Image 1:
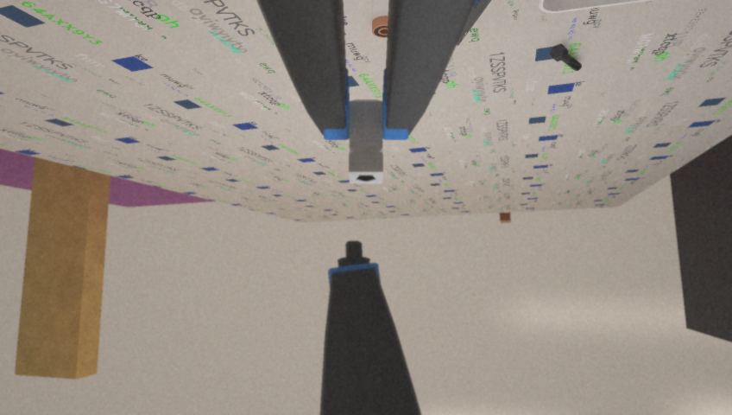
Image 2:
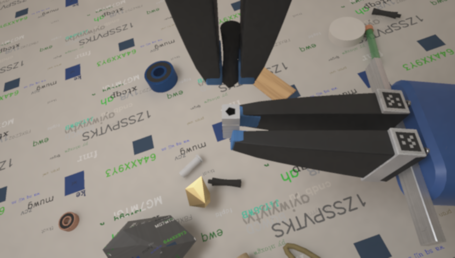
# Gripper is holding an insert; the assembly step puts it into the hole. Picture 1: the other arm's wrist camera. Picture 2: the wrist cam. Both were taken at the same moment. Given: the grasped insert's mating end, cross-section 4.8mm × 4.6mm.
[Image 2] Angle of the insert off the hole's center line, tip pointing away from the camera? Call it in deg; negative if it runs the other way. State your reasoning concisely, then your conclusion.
If it were straight, the insert would be seen about 40° from end-on
It's seen about 38° from end-on
Its back end leans 40 - 38 = 2° towards the camera, so its tip points away from the camera
Answer: 2
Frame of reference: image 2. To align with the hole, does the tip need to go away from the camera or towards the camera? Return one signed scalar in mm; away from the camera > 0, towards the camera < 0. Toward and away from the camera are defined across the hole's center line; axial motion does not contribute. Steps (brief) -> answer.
Image 2: tip at (229, 84), hole at (230, 111)
Image 1: tip at (353, 242), hole at (365, 178)
Let g be the gap along the axis, d the offset away from image 2's camera, and s the offset to the right in image 2
s ≈ -0.3 mm
In image 2 it looks 13.8 mm out along the axis: 0.56 g + 0.83 d = 13.8
In image 1 it looks 18.3 mm out along the axis: 0.94 g + 0.01 d - 0.35 s = 18.3
Solving: g = 19.3 mm, d = 3.6 mm
Answer: -3.6
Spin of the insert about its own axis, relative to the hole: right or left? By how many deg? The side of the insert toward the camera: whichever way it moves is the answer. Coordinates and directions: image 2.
Hard to tell from this view: somewhere between 2° left and 26° right. I'd look again from closer, or from another side.
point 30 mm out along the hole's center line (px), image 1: (365, 280)
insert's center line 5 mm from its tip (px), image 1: (353, 259)
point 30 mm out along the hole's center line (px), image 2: (230, 76)
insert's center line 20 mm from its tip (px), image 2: (230, 57)
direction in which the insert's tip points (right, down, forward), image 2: [-0.01, 0.49, 0.87]
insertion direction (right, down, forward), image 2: [0.02, 0.51, 0.86]
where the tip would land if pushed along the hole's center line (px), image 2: (230, 106)
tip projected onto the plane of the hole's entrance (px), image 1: (353, 178)
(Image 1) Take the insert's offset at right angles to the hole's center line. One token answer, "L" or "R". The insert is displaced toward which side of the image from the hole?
L
